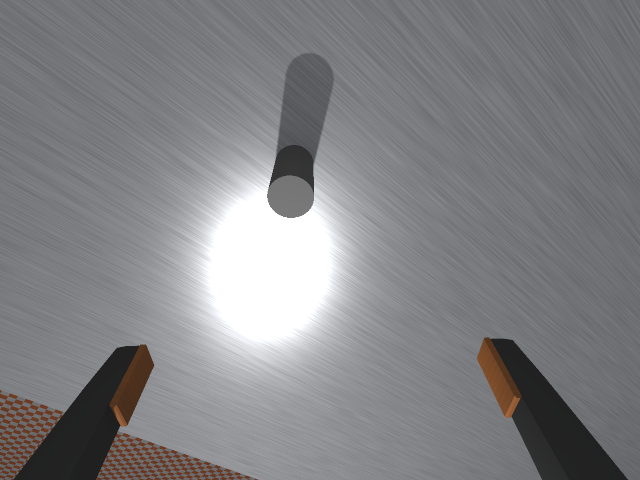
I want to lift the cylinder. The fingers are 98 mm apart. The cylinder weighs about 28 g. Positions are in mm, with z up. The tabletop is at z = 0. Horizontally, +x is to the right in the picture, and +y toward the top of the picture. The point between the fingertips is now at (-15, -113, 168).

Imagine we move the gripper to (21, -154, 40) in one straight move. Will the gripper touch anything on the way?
No.

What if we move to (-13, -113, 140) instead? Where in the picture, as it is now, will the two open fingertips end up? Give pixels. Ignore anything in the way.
(184, 292) and (454, 287)

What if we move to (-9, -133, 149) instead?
(200, 350) and (462, 345)

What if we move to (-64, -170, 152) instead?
(80, 417) and (315, 411)

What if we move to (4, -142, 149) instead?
(238, 364) and (489, 359)
